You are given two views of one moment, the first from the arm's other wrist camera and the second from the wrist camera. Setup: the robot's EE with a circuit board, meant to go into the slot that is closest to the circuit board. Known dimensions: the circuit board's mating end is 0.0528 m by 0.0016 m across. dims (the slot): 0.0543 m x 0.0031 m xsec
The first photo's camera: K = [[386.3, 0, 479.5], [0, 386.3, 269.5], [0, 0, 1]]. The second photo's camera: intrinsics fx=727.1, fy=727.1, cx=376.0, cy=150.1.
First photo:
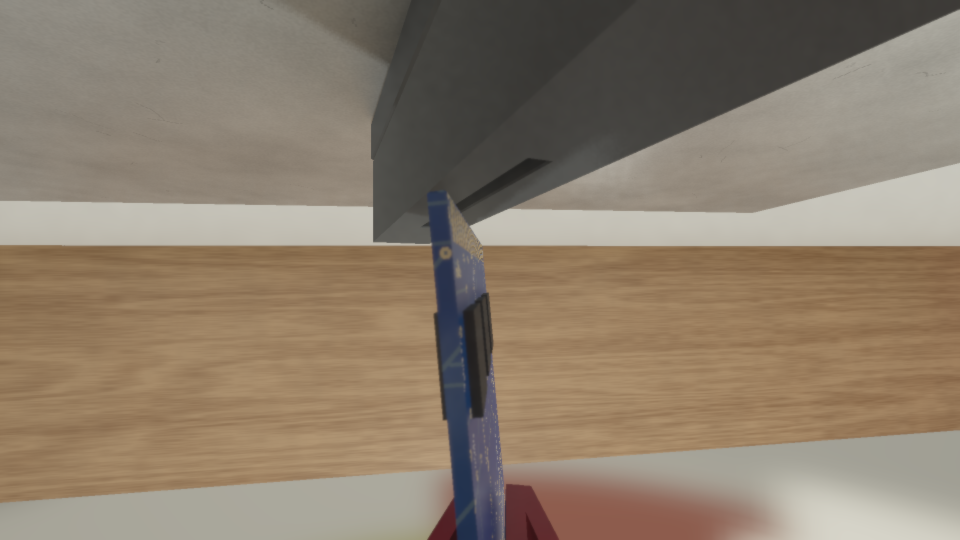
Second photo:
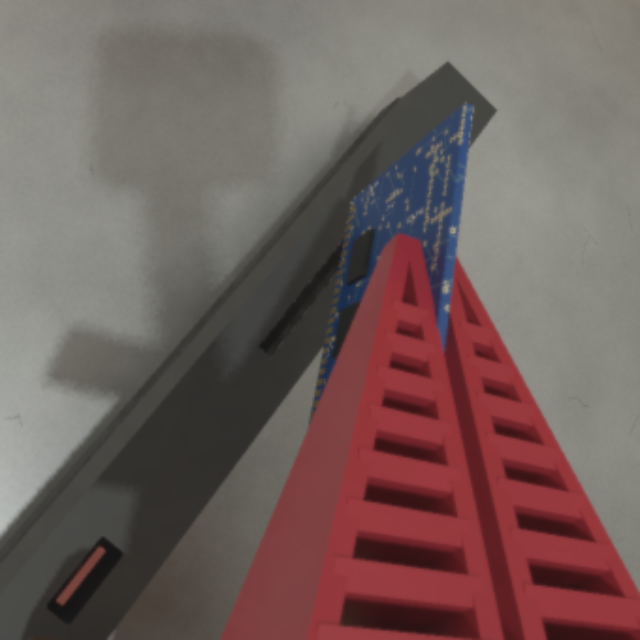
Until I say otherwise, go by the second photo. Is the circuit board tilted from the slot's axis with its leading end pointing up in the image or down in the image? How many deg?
Down, 4°
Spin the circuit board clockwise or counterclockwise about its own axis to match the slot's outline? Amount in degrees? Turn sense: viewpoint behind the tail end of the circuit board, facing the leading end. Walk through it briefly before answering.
Across its leading end, its midline runs from (306, 457) to (354, 204)
Matched to the slot, that would run from (250, 430) to (400, 229)
So it's rolled about 26° counterclockwise
Answer: Clockwise, 26°
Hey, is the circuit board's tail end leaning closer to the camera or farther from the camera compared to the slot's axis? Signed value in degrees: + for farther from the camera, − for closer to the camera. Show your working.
If it were straight, the circuit board would be seen about 23° from end-on
It's seen about 21° from end-on
Its tail end leans 23 - 21 = 2° closer to the camera, so its leading end points farther from the camera
Answer: -2
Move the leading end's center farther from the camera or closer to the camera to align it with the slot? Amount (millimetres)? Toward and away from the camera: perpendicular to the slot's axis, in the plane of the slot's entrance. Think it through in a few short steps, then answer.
The second photo: leading end at (332, 320), slot at (342, 253)
The first photo: leading end at (467, 230), slot at (464, 205)
Let g be the gap along the axis, d the offset away from the second photo's camera, and s the offset downward in the second photo
s ≈ 12.6 mm
In the second photo it looks -7.4 mm out along the axis: 0.43 g + 0.9 d - 0.08 s = -7.4
In the first photo it looks 3.6 mm out along the axis: 0.98 g + 0.14 d - 0.17 s = 3.6
Solving: g = 7.4 mm, d = -10.6 mm
Answer: Farther, 10.6 mm
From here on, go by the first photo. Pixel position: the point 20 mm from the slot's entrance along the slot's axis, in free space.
(465, 310)
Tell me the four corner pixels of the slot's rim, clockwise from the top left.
(420, 227), (528, 158), (549, 161), (432, 228)
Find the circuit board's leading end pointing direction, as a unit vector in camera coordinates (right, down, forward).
[-0.09, -1.00, 0.02]
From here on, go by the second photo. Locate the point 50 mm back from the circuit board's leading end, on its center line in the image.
(444, 266)
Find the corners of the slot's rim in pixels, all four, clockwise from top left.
(402, 165), (412, 174), (270, 356), (259, 346)
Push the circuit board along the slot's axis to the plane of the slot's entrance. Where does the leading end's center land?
(318, 324)
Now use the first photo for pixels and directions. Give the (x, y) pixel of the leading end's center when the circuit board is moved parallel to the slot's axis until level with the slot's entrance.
(466, 180)
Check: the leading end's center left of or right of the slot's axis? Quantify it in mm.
Right, 0.5 mm
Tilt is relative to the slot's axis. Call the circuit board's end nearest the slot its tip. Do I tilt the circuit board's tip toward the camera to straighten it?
No.
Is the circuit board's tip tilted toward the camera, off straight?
Yes.
